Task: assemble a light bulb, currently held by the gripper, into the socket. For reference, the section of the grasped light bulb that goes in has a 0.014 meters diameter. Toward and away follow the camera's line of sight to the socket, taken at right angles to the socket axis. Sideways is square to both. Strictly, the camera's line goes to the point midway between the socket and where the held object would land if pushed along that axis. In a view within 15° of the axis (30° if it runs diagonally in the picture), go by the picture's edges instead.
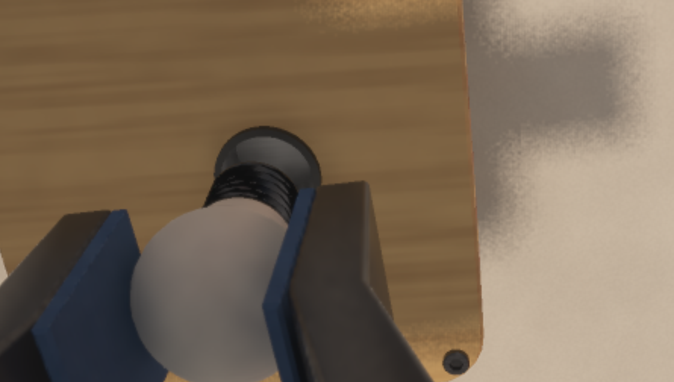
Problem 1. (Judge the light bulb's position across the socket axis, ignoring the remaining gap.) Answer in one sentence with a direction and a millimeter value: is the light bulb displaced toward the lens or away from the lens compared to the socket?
It is displaced 4.7 mm toward the lens.
